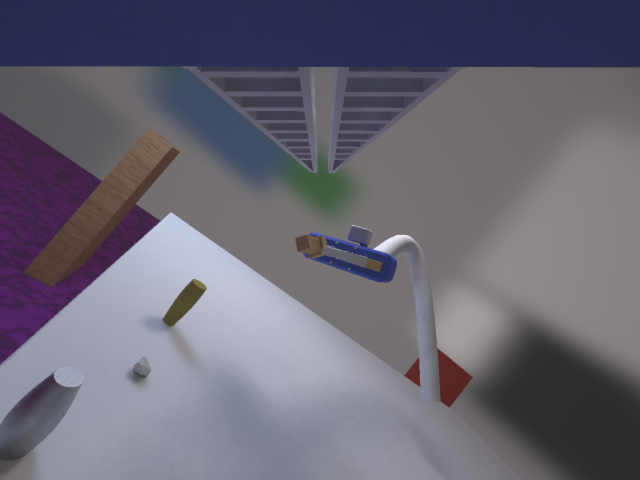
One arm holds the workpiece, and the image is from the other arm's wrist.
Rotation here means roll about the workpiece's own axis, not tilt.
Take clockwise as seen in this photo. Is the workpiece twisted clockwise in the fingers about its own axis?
No
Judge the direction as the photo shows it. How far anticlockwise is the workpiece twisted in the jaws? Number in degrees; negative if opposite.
31
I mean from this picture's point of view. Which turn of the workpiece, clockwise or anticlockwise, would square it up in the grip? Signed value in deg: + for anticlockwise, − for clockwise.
-31
